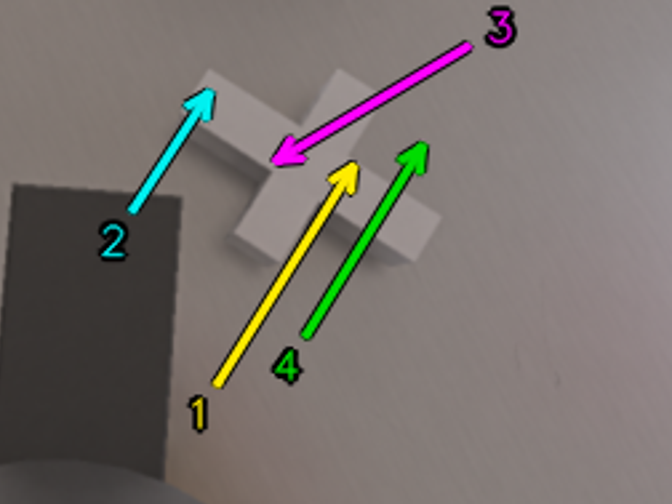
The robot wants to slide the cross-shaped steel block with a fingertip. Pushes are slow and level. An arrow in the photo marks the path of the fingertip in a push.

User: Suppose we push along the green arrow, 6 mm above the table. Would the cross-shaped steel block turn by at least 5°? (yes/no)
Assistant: yes
